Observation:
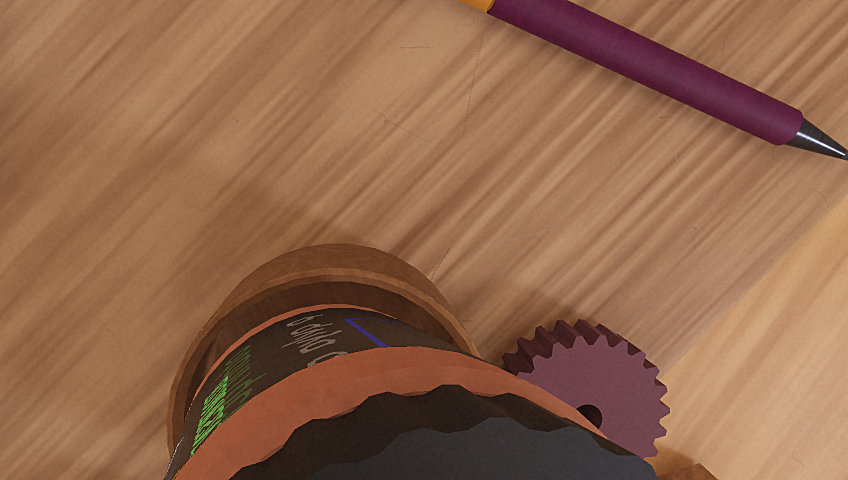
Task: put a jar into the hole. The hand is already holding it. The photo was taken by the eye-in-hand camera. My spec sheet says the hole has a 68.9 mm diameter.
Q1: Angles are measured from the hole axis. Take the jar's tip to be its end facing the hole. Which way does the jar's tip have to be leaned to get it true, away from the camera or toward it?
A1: Toward
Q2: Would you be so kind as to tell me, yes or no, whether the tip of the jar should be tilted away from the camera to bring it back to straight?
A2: No
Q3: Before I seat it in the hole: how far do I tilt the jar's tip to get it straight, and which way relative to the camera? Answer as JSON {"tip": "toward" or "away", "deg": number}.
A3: {"tip": "toward", "deg": 10}
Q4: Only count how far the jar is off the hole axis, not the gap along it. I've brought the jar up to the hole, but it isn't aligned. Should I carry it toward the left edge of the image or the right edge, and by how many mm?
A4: The right edge, 1.2 mm
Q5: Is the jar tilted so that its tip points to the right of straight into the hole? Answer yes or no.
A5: no
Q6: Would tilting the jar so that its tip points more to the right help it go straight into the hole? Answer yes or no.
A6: yes
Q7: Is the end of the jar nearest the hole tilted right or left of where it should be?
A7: left
